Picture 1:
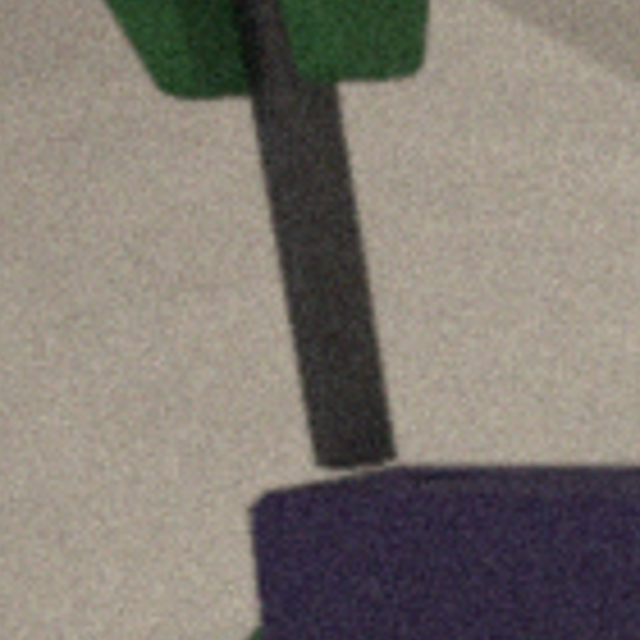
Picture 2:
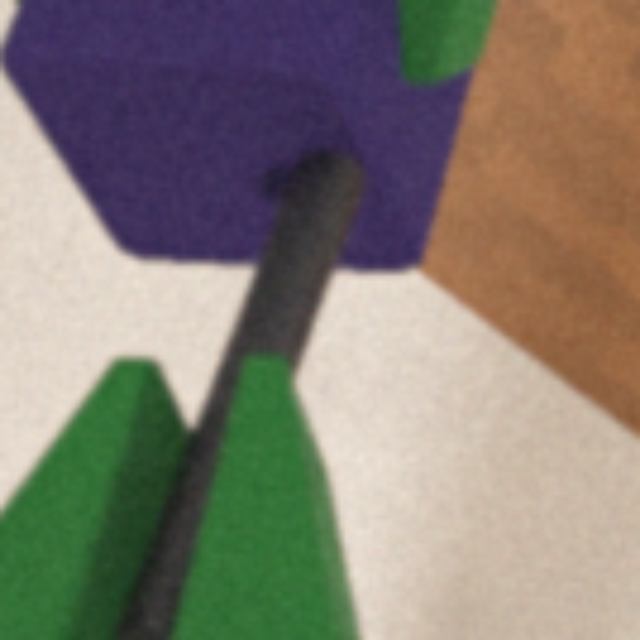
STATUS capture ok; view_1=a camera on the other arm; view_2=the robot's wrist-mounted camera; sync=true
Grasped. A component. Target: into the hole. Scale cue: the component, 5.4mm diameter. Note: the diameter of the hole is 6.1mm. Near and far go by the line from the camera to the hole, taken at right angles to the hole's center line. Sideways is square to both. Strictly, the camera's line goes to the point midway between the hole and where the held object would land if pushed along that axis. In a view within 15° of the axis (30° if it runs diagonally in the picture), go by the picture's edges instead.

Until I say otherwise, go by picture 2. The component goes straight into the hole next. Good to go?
Not yet. Swing the component's back end 3° right and 7° farther from the camera, pivoting on its tip. Shift the component 1.9 mm left and 5.6 mm farther from the camera. Then guide it straight in.

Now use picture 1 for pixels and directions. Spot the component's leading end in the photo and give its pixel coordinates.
(356, 461)

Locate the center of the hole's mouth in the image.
(442, 474)

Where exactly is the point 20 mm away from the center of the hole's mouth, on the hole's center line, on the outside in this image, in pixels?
(418, 176)

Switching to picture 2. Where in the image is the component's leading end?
(330, 174)

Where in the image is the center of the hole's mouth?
(299, 193)

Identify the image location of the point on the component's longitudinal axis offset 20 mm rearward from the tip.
(256, 374)

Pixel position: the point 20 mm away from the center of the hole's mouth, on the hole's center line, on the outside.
(231, 409)

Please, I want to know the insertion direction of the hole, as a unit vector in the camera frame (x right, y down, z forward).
[0.14, -0.87, 0.47]

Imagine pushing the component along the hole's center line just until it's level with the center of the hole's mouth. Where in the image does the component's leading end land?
(334, 162)

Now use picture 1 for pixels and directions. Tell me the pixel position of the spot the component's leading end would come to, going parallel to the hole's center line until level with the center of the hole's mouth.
(358, 479)
